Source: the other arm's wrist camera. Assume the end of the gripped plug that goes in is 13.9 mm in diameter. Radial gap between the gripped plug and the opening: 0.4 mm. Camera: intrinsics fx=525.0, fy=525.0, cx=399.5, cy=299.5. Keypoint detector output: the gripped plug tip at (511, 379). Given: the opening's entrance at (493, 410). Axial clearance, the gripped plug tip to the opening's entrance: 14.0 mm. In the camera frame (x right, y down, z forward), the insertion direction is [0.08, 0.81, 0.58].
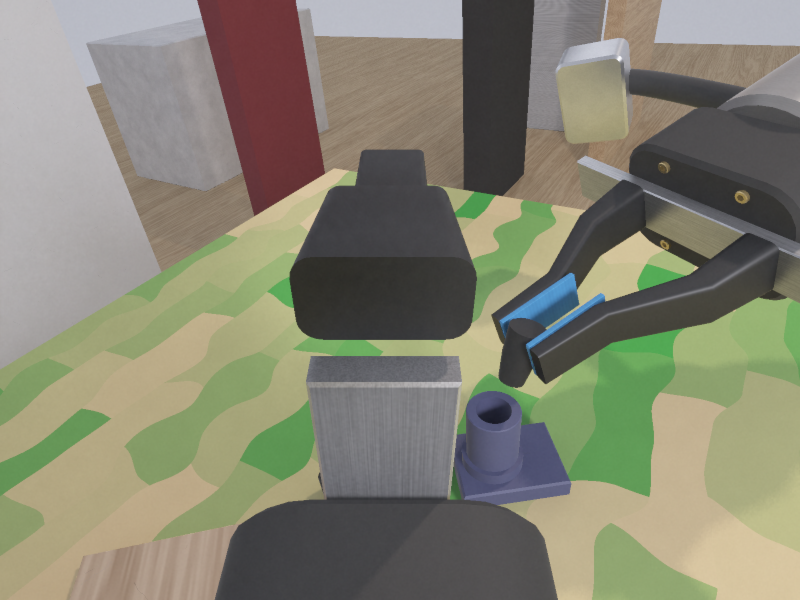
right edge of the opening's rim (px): (511, 411)
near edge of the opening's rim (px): (492, 423)
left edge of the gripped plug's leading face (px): (498, 375)
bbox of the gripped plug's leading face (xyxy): [498, 371, 524, 387]
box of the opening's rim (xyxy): [475, 397, 511, 423]
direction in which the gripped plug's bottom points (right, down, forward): [-0.17, 0.87, 0.47]
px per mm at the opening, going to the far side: 1.8
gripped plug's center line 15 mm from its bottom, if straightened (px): (513, 350)
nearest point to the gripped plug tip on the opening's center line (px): (494, 385)
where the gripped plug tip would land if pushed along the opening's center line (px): (509, 403)

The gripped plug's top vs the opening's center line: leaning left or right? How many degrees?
12° right

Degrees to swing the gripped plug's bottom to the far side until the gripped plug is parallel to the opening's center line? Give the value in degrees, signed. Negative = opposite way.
10

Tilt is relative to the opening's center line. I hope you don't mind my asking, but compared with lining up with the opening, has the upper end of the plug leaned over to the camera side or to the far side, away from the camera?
Far side

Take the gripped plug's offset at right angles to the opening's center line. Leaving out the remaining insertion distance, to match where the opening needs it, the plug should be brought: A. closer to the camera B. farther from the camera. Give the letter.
A
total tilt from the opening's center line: 16°
